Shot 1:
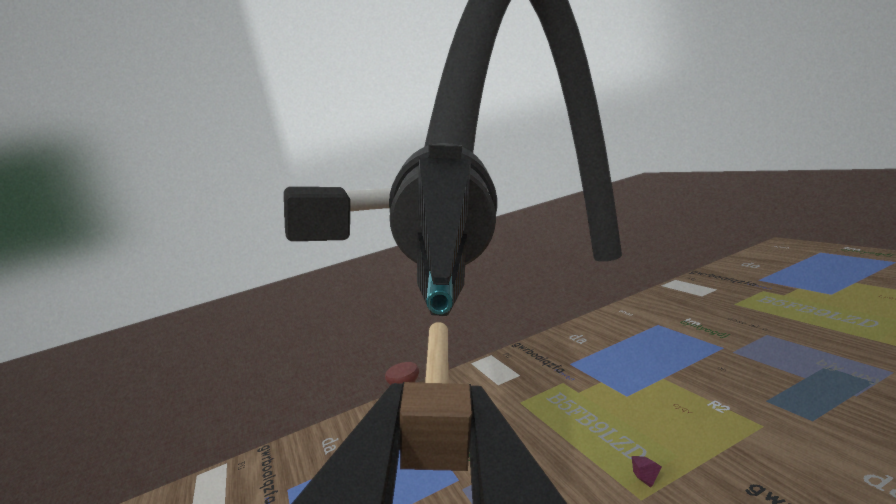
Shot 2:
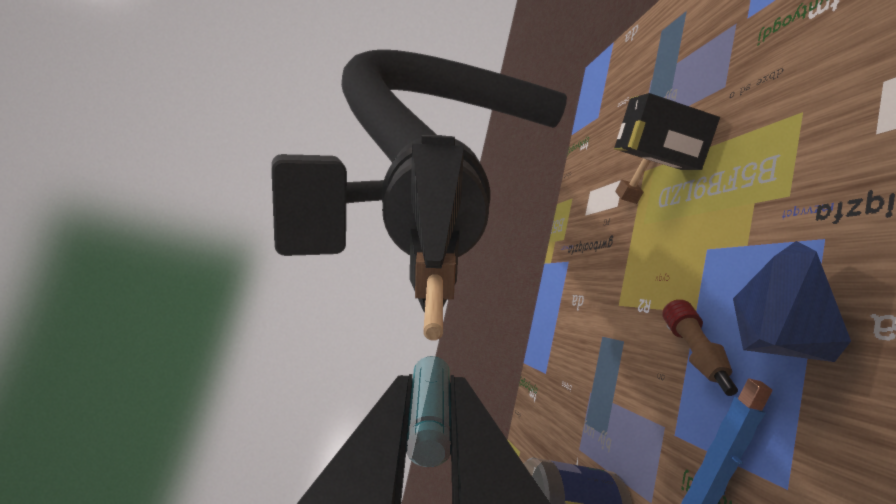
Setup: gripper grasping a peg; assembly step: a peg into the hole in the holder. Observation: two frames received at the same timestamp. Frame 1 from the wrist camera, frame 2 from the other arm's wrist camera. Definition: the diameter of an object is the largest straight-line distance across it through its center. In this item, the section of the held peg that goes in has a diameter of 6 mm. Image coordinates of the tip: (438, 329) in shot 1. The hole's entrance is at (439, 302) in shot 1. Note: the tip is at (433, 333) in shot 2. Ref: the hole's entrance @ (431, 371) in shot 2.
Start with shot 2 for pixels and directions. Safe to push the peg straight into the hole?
Yes. It's lined up and straight, so push it straight in.
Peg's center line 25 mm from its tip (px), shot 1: (437, 373)
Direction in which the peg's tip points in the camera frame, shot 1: [0.00, -0.32, 0.95]
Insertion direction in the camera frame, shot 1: [0.00, -0.32, 0.95]
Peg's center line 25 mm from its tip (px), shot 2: (434, 298)
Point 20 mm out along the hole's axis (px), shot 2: (433, 333)
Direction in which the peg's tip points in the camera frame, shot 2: [0.01, 0.33, -0.95]
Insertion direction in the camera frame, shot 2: [0.01, 0.33, -0.95]
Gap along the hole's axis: 20.4 mm
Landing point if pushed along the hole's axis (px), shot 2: (431, 371)
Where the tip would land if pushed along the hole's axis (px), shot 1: (439, 302)
